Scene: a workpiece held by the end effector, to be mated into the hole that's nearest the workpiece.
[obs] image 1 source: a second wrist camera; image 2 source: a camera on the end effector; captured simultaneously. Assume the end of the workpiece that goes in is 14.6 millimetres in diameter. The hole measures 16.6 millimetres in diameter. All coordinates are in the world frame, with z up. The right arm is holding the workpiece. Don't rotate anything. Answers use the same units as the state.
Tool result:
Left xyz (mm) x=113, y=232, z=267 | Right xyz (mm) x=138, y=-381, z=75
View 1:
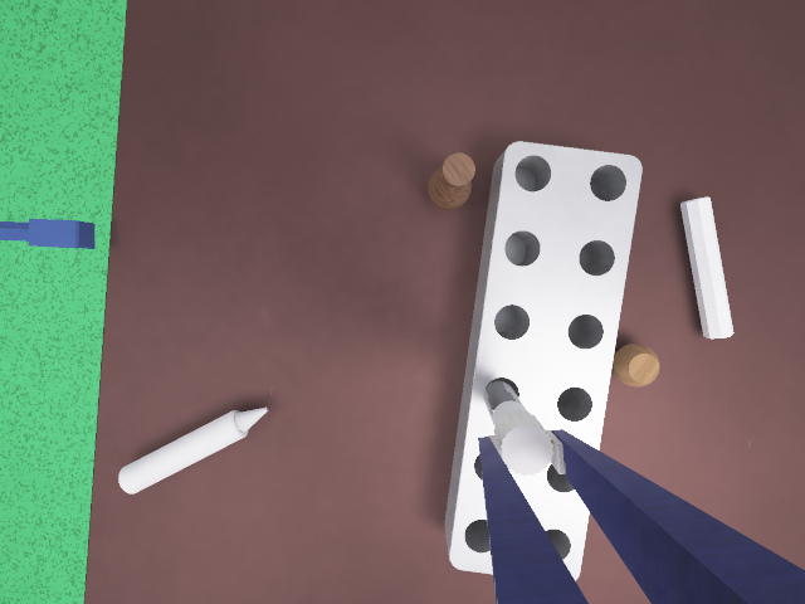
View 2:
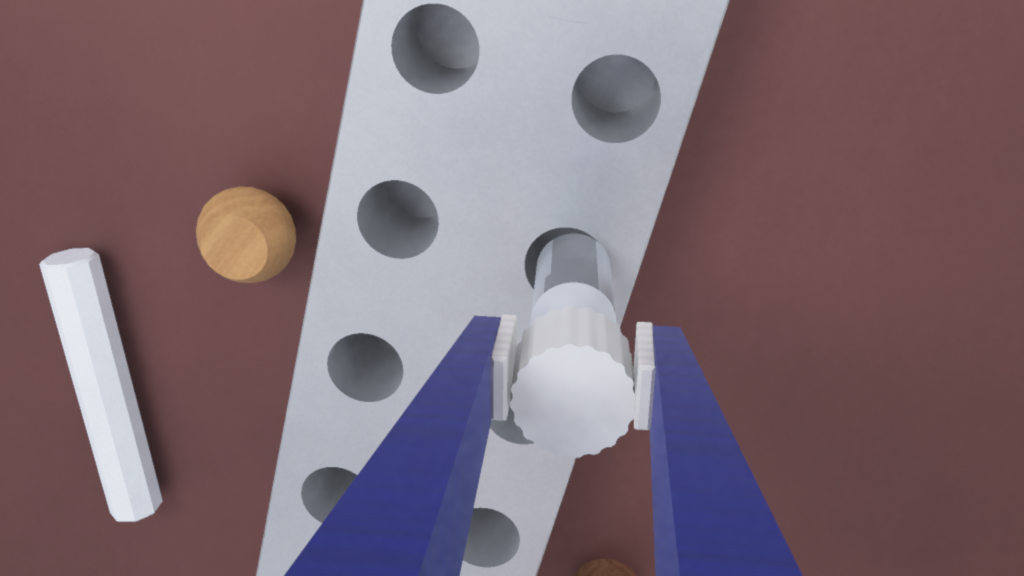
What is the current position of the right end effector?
x=138, y=-381, z=75

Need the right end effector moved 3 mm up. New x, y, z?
x=138, y=-381, z=78
